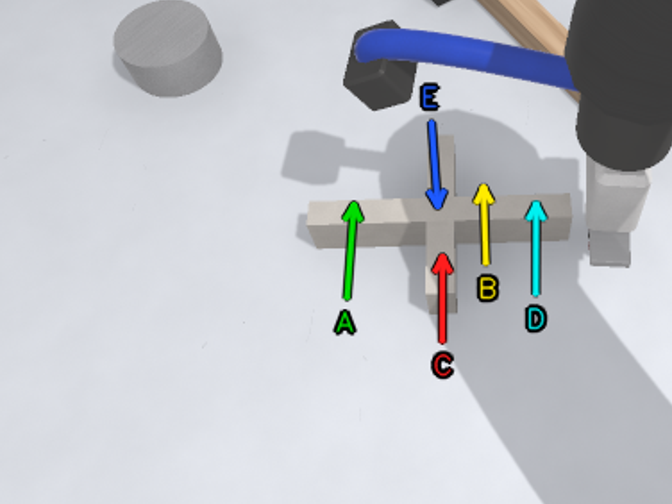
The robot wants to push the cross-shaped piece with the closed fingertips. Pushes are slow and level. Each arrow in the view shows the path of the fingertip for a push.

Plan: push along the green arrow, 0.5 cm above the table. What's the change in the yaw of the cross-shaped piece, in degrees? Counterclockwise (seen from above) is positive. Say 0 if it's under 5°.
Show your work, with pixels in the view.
The push goes from (347, 297) to (353, 204).
In the view, it goes mostly up.
The center of mass is at (442, 221). Projected to the push's height, it's at (443, 228).
The push's line passes left of the center of mass.
Pushing up, left of the center of mass, turns it clockwise.
Answer: -28
